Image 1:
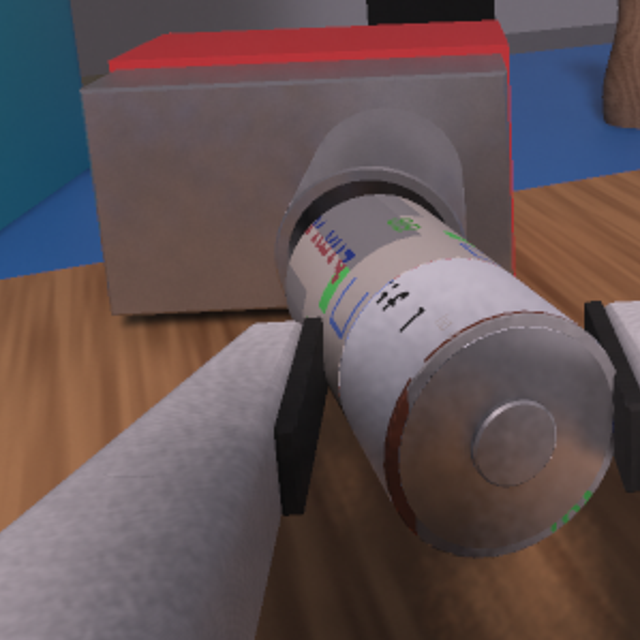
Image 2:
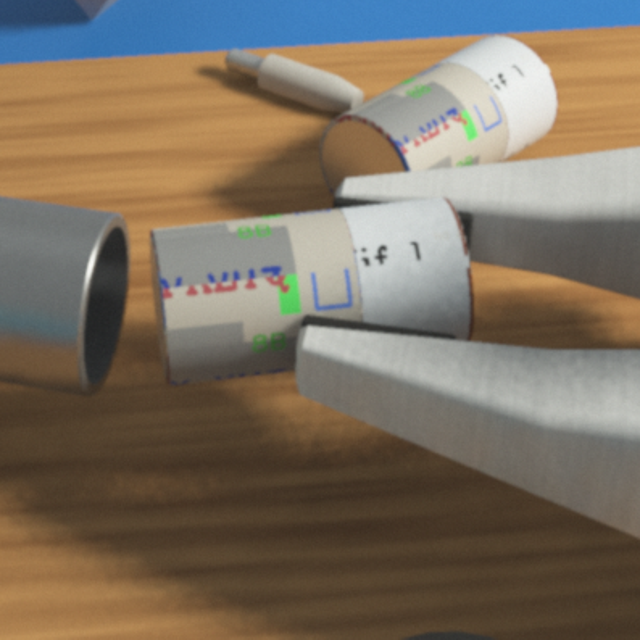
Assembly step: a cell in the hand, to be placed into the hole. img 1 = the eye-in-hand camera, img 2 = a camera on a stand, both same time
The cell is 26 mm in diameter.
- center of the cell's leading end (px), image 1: (371, 277)
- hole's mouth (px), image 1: (371, 259)
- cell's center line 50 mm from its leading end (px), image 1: (511, 438)
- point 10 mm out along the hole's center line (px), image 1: (366, 285)
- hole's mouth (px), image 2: (106, 305)
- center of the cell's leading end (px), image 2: (157, 307)
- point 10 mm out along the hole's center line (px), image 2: (164, 314)
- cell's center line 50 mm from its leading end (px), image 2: (454, 274)
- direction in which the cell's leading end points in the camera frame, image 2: [-0.99, 0.11, -0.06]
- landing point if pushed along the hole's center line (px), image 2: (107, 299)
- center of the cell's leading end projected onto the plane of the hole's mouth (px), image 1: (376, 255)

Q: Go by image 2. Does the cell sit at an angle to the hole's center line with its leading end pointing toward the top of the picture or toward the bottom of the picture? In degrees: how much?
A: down, 15°

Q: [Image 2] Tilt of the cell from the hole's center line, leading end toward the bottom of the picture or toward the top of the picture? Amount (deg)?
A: down, 15°

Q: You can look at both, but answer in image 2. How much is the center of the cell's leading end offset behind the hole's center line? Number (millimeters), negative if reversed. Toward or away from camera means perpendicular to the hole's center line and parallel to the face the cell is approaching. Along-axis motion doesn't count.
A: 0.2

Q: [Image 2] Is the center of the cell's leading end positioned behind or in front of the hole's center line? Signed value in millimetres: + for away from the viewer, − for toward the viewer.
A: 0.2

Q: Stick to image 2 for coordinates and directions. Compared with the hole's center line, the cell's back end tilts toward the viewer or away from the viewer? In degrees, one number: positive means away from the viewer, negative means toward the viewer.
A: 15

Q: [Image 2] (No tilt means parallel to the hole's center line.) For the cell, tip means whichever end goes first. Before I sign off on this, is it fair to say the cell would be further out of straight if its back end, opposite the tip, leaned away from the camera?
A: Yes

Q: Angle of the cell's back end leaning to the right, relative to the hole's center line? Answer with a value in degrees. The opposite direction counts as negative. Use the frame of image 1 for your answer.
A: 19

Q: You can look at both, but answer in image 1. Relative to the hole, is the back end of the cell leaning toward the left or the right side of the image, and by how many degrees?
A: Toward the right side, 19 degrees
